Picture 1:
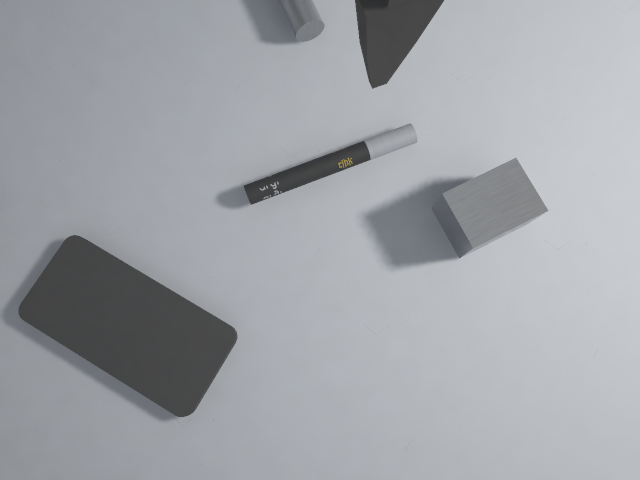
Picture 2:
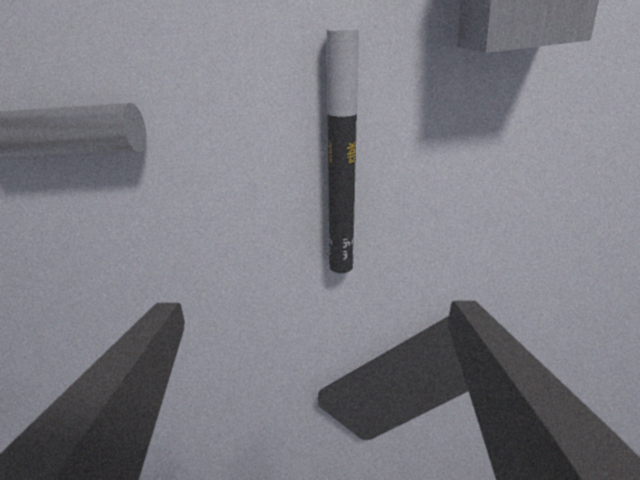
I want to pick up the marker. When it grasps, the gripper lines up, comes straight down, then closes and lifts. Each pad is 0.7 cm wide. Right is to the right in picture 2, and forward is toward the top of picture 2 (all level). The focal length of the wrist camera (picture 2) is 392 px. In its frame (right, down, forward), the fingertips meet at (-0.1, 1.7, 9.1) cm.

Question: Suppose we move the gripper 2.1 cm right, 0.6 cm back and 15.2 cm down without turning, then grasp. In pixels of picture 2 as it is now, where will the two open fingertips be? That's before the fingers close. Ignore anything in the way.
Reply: (297, 148) and (405, 148)

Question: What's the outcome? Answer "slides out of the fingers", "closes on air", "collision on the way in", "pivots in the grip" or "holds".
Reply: holds
